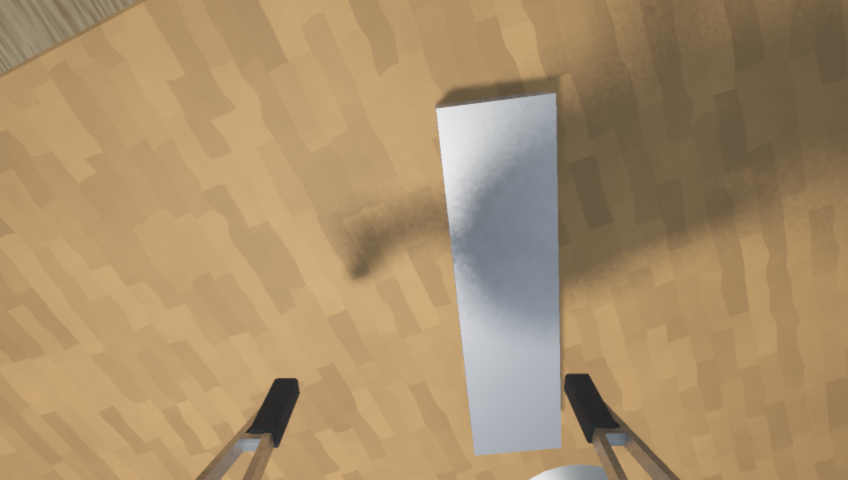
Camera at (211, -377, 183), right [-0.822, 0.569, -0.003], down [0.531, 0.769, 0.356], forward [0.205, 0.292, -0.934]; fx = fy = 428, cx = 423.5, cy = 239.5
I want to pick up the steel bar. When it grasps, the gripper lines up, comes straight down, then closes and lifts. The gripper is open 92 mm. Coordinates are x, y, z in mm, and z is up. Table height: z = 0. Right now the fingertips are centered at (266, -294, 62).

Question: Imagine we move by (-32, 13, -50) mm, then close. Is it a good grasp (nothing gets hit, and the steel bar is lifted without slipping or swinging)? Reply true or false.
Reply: true

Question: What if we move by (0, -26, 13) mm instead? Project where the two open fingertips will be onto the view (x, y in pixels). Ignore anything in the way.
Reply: (230, 356) and (535, 350)

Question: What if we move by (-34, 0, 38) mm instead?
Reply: (360, 425) and (730, 419)

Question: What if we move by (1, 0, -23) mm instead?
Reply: (312, 349) and (543, 345)

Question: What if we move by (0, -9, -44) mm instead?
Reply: (313, 304) and (523, 300)

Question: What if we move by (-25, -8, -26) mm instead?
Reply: (353, 296) and (592, 292)

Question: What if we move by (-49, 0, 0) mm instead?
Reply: (415, 315) and (700, 310)

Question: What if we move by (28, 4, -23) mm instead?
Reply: (269, 385) and (490, 381)
